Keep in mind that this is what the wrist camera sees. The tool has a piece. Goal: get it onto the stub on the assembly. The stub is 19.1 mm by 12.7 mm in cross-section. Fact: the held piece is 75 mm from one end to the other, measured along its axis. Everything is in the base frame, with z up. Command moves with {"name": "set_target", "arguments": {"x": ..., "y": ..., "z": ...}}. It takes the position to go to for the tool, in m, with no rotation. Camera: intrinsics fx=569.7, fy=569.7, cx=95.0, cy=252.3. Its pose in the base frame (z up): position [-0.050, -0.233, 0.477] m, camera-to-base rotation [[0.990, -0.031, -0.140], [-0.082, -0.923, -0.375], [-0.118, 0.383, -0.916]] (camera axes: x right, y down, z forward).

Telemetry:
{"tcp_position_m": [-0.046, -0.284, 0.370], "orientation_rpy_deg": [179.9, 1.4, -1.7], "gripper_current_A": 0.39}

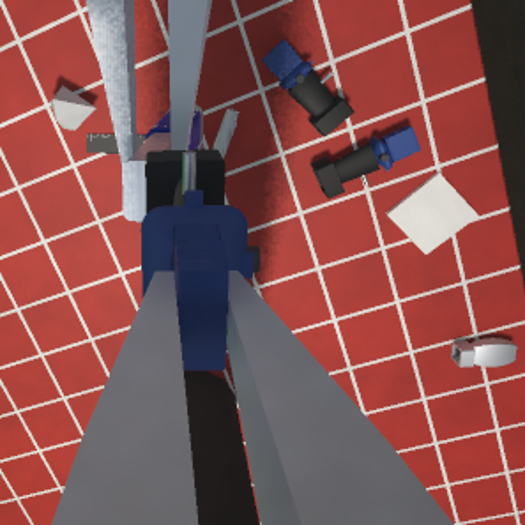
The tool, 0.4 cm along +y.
{"name": "set_target", "arguments": {"x": -0.046, "y": -0.280, "z": 0.370}}
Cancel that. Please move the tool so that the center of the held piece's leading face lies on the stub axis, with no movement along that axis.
{"name": "set_target", "arguments": {"x": -0.058, "y": -0.283, "z": 0.368}}
